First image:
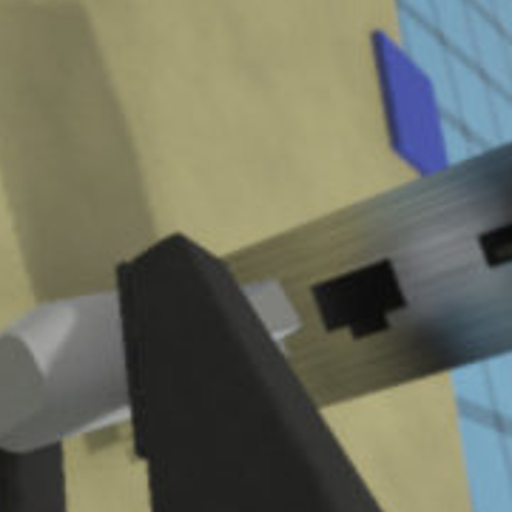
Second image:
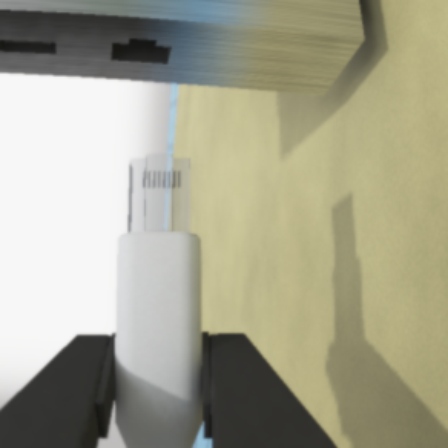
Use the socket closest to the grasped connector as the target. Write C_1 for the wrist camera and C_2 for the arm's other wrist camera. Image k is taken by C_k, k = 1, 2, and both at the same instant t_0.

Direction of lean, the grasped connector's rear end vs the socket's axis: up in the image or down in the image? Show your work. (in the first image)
Tip at [252, 324]
50 mm back along its center line: [28, 380]
If it were straight, that would be at [35, 399]
The difference has a component of 20.6 px up in the image
At about 10.35 px/mm, that's 20.6 / 10.35 = 2.0 mm
Its rear end leans asin(2.0 / 50) = 2° that way, so its tip points down in the image
Final answer: Up

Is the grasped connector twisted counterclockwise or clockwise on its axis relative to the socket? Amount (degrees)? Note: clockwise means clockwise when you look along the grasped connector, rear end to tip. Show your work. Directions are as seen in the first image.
Across its tip, its midline runs from [236, 293] to [269, 354]
Matched to the socket, that would run from [241, 291] to [264, 357]
So it's rolled about 10° counterclockwise
Final answer: Counterclockwise, 10 deg

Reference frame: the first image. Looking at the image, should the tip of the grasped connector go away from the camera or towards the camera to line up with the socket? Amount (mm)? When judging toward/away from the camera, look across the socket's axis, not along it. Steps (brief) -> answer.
The first image: tip at [252, 324], socket at [357, 295]
The second image: tip at [160, 163], socket at [140, 53]
Let g be the gap along the axis, d the offset away from the first image's camera, and s the offset downward in the first image
s ≈ -1.1 mm
In the first image it looks 13.0 mm out along the axis: 0.36 g + 0.93 d + 0.01 s = 13.0
In the second image it looks 21.0 mm out along the axis: 0.86 g + 0.03 d - 0.51 s = 21.0
Solving: g = 23.6 mm, d = 4.9 mm
Final answer: Towards, 4.9 mm
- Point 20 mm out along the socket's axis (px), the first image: [300, 316]
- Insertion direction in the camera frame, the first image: [0.60, -0.16, 0.78]
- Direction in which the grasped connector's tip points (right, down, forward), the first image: [0.62, -0.12, 0.78]
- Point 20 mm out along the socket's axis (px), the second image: [137, 142]
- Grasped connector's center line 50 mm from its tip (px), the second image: [159, 426]
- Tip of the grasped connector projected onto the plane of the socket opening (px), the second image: [162, 58]
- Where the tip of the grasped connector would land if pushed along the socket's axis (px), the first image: [323, 299]

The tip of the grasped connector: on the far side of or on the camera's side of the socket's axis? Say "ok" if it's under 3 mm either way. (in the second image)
ok
